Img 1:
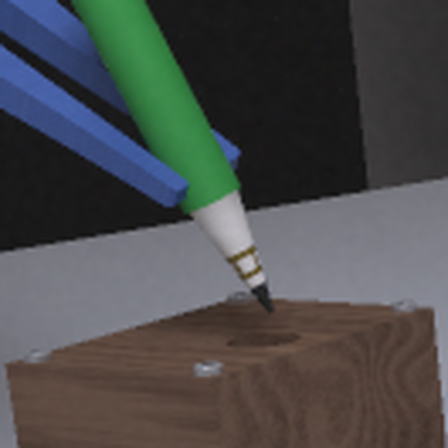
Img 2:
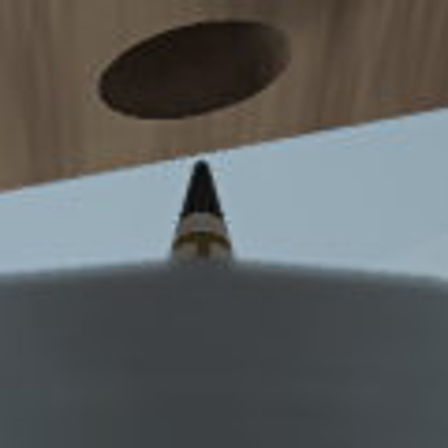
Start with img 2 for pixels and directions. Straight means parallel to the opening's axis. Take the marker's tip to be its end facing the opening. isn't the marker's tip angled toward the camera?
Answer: no
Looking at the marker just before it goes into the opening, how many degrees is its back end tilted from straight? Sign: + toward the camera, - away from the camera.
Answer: +19°
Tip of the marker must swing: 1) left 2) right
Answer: 1
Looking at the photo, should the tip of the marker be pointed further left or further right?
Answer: It should be pointed further left.
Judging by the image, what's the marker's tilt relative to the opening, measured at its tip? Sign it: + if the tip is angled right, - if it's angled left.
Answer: 10°
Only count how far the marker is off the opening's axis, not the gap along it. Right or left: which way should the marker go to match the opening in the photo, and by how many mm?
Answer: Right, 1.5 mm
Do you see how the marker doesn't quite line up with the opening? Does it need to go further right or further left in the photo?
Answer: It needs to go further right.
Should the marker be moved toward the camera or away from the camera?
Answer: toward the camera
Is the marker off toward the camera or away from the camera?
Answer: away from the camera
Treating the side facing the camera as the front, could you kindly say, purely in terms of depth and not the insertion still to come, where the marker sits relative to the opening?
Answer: Behind it
